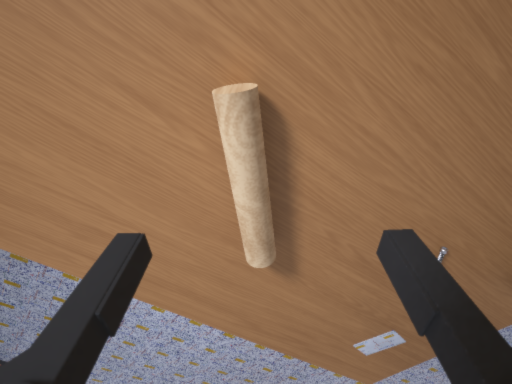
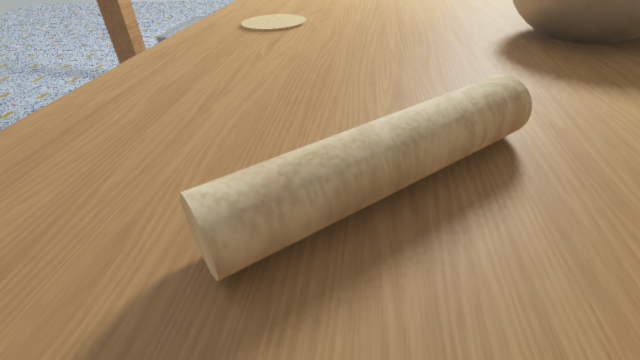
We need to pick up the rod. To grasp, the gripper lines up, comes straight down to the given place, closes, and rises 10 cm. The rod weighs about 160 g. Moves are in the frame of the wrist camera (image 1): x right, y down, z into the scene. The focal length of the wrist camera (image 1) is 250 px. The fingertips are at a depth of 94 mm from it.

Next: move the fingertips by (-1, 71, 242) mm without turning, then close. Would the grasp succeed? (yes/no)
no

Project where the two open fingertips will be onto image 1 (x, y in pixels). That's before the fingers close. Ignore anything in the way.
(225, 259) and (289, 259)

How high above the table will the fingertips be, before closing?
19 mm

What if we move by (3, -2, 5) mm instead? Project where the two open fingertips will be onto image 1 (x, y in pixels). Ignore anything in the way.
(161, 237) and (379, 234)
